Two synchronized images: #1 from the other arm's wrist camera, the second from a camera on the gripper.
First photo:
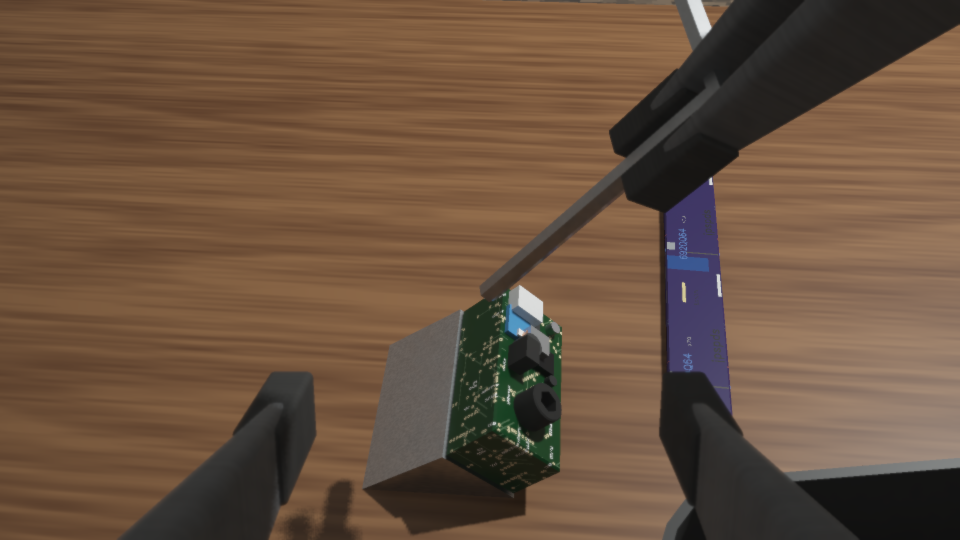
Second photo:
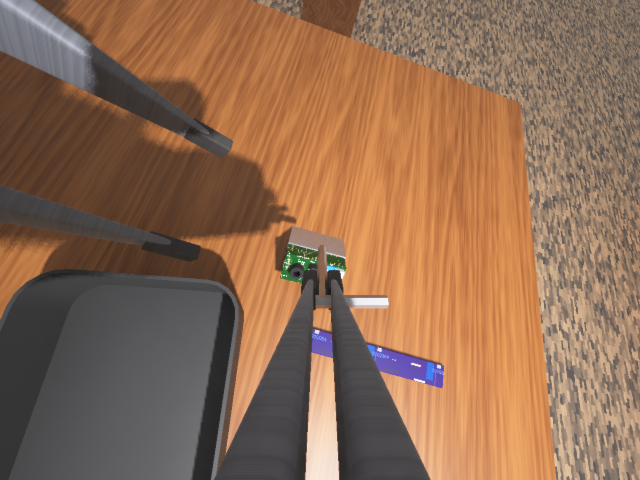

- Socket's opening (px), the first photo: (548, 401)
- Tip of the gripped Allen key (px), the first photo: (487, 293)
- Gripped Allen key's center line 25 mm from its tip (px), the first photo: (544, 244)
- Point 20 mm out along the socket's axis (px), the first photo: (603, 372)
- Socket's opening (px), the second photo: (296, 273)
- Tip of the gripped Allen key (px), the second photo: (322, 248)
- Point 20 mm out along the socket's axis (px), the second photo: (294, 287)
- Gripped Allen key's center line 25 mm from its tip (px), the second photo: (322, 258)
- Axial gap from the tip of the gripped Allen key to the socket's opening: 8.7 mm
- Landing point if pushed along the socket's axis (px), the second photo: (322, 243)
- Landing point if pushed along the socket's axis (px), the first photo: (464, 308)
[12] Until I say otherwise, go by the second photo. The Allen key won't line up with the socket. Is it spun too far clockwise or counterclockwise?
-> It's spun 17° too far counterclockwise.
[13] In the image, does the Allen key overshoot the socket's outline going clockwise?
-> No.
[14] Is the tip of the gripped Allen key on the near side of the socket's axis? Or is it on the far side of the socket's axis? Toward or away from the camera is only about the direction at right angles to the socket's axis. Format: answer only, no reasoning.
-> Near side
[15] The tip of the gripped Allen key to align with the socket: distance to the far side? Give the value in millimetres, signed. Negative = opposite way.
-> 30.2
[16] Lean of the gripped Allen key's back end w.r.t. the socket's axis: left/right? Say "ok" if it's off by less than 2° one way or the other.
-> ok
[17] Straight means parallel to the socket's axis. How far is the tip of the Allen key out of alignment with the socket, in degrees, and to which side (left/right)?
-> 2 degrees, right
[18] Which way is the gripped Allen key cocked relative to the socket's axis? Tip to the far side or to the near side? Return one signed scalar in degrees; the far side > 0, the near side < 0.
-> 9
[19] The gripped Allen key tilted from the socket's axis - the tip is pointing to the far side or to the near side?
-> Far side
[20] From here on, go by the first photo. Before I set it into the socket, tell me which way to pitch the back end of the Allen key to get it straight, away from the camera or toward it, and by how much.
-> Away from the camera by 8°
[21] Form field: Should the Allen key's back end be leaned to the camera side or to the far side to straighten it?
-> The back end should be leaned 8° to the far side.
